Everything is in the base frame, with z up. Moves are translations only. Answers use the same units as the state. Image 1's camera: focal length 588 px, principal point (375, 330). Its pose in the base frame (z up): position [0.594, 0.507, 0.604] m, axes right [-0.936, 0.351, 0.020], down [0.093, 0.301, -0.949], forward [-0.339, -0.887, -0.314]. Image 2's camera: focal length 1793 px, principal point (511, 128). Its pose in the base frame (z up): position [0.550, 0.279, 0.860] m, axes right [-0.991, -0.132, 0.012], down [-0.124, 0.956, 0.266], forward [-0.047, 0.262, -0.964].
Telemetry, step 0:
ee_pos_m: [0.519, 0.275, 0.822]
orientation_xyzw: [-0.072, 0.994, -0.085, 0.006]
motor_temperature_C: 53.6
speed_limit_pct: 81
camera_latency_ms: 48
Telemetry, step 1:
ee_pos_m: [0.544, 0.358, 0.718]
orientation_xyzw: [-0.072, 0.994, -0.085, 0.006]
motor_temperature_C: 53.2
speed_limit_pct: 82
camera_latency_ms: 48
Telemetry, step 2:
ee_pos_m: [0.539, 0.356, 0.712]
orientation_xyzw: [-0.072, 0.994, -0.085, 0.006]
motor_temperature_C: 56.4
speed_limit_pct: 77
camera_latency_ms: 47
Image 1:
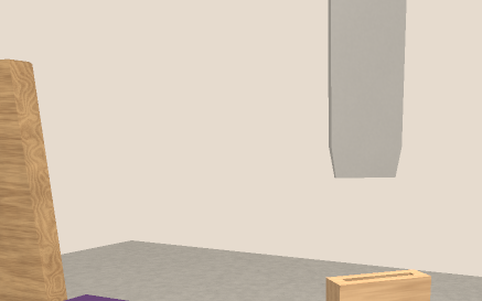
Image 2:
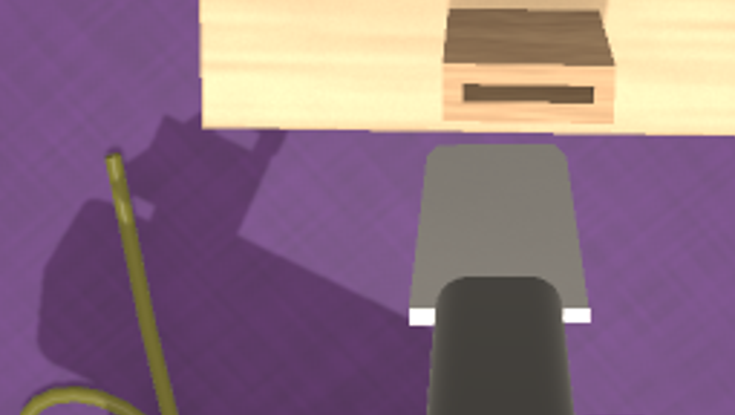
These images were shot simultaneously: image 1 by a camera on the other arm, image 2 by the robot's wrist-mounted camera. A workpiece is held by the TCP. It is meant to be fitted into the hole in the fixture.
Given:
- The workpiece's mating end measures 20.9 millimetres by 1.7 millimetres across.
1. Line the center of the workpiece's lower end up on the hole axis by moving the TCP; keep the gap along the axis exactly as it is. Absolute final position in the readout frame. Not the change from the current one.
[0.534, 0.354, 0.712]
